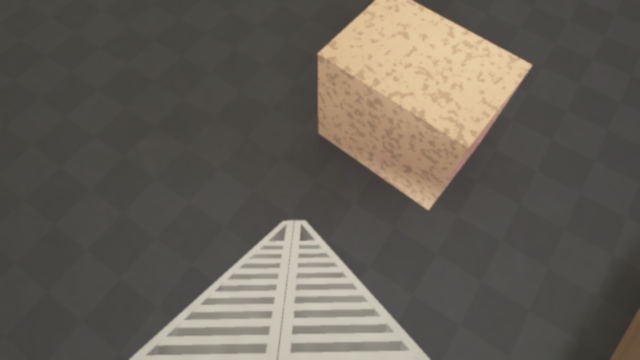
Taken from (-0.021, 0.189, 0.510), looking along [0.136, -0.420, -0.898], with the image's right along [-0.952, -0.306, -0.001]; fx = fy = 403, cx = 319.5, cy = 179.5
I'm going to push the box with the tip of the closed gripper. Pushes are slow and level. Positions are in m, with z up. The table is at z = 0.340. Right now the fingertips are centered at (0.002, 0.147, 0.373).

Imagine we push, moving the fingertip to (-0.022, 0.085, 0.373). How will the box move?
It slides along with almost no turn.

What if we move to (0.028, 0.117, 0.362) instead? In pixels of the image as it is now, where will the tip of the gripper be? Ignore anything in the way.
(262, 157)

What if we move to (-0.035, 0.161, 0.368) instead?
(383, 306)

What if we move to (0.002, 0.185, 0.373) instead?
(254, 340)

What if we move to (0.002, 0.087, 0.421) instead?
(349, 5)
